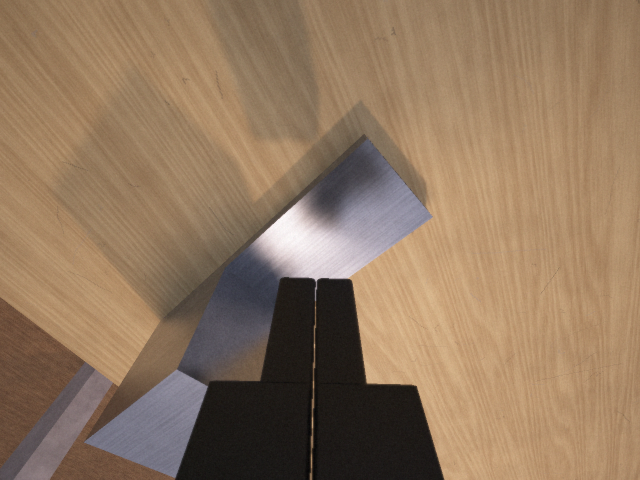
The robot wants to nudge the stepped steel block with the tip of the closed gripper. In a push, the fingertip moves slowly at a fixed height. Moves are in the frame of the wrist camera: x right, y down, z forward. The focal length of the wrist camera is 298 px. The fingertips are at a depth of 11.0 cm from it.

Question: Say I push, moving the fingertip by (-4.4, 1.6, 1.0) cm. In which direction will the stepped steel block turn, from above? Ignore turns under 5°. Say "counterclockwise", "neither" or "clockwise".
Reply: counterclockwise

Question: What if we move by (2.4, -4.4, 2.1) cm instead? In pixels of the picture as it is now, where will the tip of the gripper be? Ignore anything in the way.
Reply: (370, 184)

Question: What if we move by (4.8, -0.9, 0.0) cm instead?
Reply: (445, 269)
